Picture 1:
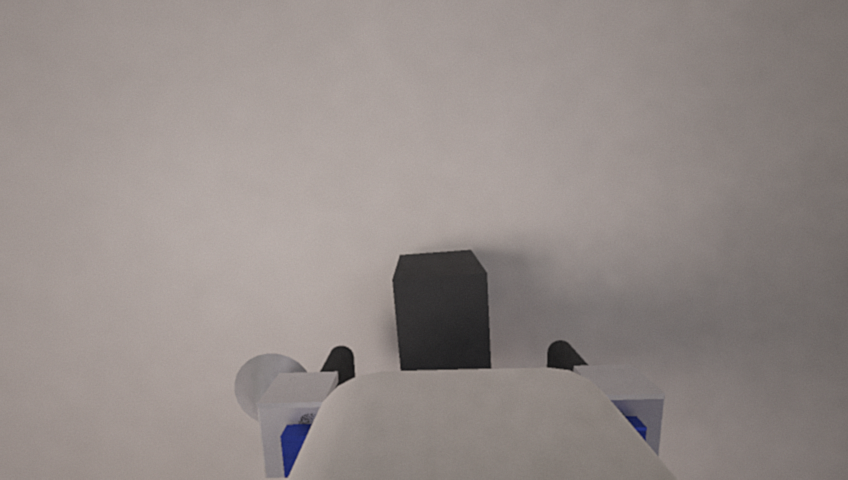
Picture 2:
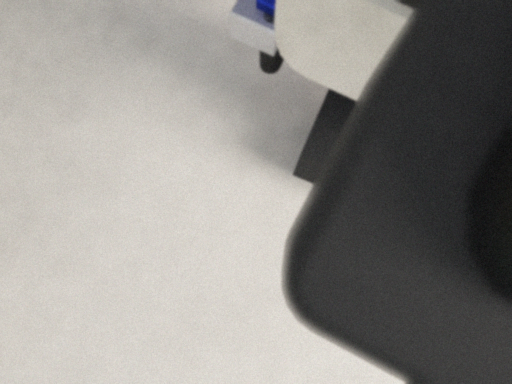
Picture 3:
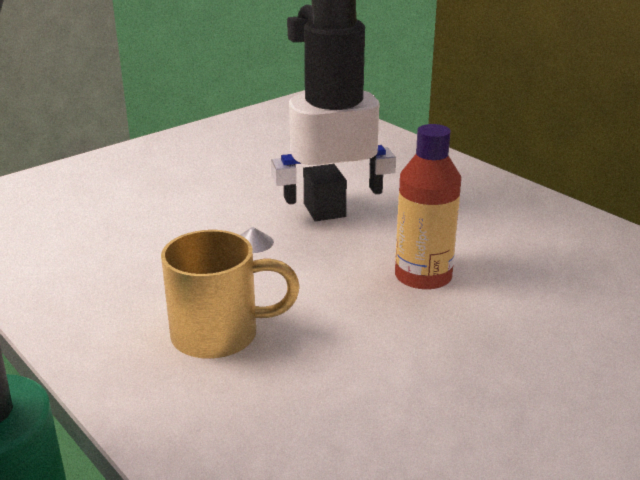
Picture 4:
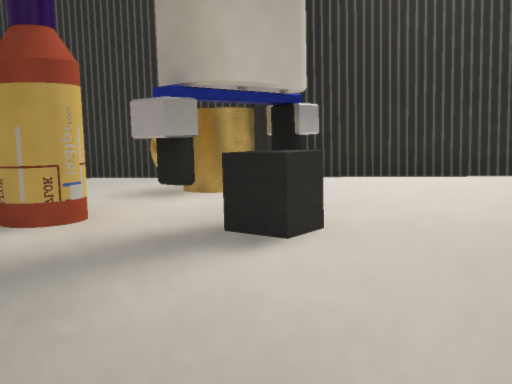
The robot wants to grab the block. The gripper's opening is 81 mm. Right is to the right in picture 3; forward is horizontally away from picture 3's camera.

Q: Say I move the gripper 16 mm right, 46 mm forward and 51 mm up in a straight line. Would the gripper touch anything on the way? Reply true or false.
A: false
